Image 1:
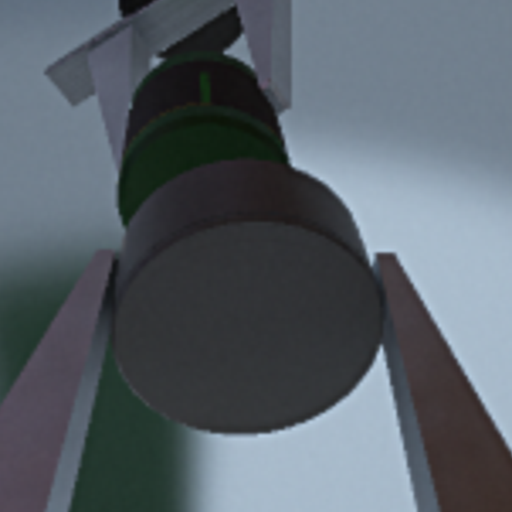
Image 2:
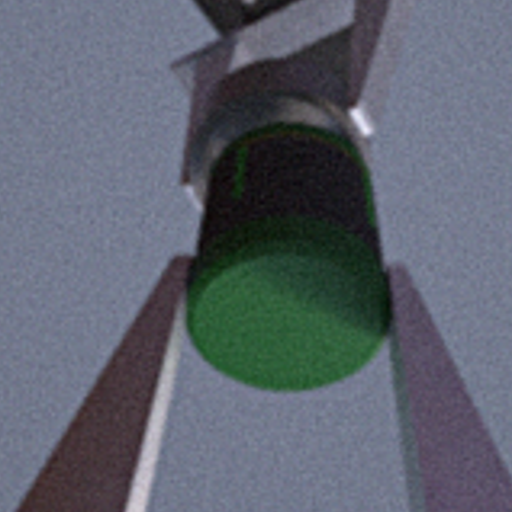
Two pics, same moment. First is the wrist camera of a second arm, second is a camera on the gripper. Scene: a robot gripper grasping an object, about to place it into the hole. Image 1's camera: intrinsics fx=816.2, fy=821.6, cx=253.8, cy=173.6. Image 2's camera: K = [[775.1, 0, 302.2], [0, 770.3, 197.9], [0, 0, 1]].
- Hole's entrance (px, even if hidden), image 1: (241, 267)
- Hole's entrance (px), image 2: (279, 172)
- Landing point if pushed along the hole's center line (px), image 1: (210, 251)
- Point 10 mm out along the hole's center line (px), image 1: (238, 243)
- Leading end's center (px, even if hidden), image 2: (290, 189)
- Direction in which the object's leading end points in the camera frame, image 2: [0.00, -0.57, 0.82]
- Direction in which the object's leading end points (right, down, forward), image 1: [0.08, 0.43, -0.90]
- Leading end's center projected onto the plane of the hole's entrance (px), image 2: (292, 150)
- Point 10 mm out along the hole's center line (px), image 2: (278, 189)
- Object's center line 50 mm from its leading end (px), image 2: (287, 314)
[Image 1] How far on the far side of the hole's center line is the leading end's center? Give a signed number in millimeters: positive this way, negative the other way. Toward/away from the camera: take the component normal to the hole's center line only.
-5.3
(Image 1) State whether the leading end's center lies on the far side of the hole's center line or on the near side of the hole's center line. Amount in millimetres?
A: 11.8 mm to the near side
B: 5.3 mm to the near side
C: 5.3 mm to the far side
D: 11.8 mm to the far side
B
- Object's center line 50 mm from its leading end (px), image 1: (203, 125)
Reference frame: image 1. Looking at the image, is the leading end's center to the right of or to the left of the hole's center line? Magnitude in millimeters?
Left, 6.8 mm
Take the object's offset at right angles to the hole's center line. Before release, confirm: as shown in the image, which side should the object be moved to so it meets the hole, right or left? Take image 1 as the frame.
Right
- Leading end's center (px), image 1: (207, 201)
